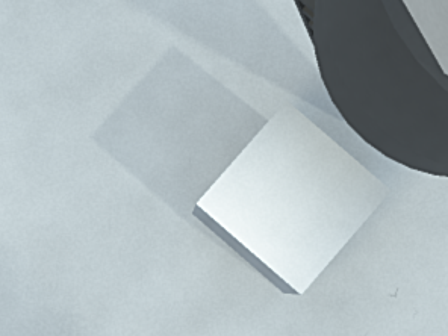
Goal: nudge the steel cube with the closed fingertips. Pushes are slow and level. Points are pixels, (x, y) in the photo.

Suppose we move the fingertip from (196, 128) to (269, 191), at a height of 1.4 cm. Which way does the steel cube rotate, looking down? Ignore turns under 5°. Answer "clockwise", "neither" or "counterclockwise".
neither
